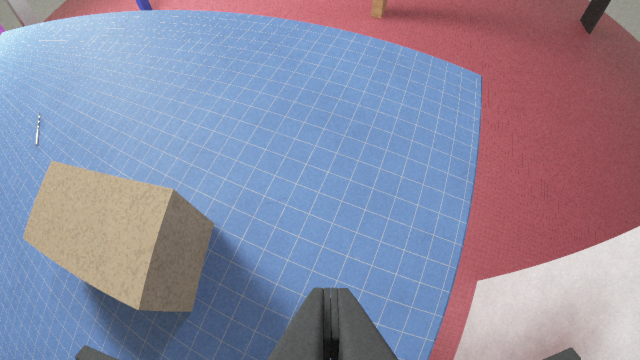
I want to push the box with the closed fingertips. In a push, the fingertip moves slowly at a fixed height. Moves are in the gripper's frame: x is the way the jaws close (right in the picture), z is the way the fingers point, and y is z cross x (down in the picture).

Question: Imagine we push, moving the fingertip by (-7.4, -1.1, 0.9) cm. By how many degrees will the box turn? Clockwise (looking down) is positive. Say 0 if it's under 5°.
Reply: 0

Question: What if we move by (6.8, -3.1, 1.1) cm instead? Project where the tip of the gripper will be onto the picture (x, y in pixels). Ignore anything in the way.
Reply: (505, 202)

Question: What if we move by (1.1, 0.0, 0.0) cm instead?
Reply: (362, 299)
